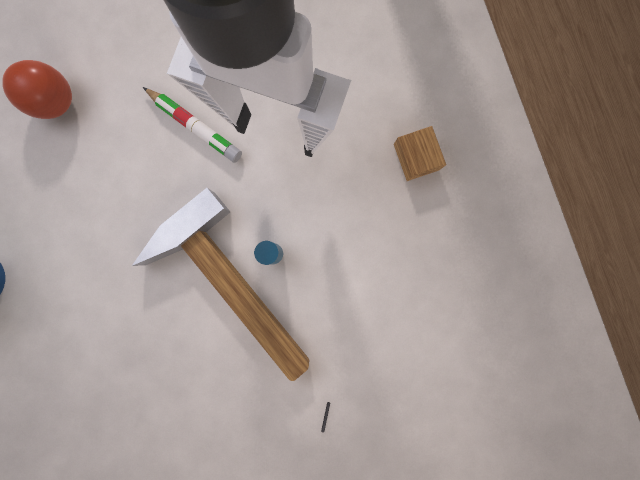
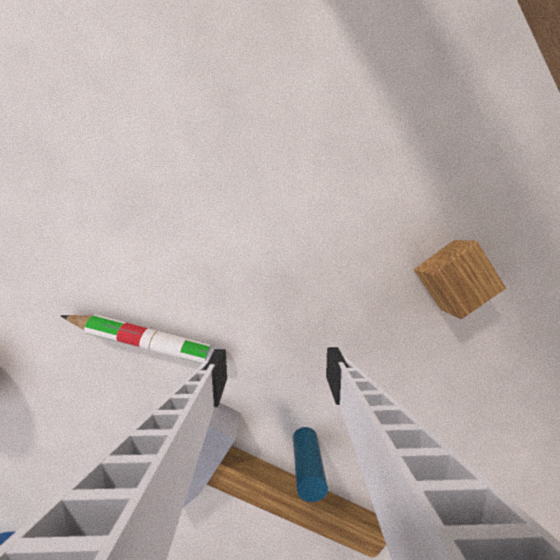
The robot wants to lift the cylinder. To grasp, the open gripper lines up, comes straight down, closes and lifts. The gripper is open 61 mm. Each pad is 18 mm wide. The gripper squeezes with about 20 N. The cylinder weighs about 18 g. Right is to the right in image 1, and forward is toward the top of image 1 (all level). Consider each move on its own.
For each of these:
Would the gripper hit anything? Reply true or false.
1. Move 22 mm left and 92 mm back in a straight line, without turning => false
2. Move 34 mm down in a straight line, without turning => false
